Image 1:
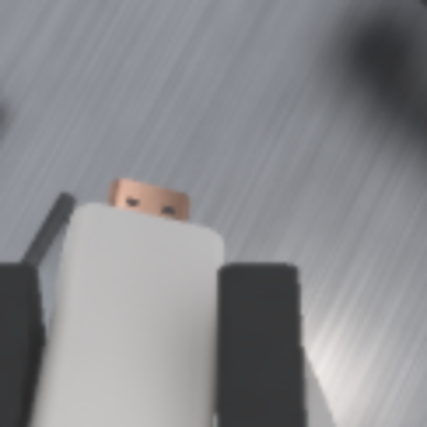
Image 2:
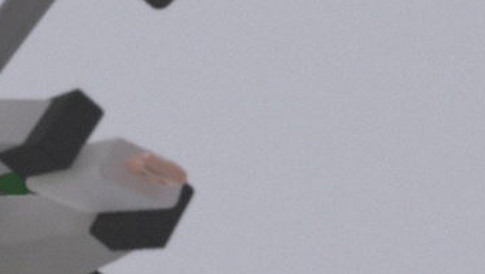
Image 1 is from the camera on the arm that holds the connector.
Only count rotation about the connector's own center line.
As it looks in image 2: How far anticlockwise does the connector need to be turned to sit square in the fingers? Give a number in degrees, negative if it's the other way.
-15
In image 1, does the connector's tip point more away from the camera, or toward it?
Away
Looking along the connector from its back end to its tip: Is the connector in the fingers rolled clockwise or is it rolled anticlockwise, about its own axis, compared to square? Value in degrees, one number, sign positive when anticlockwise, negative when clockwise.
-15
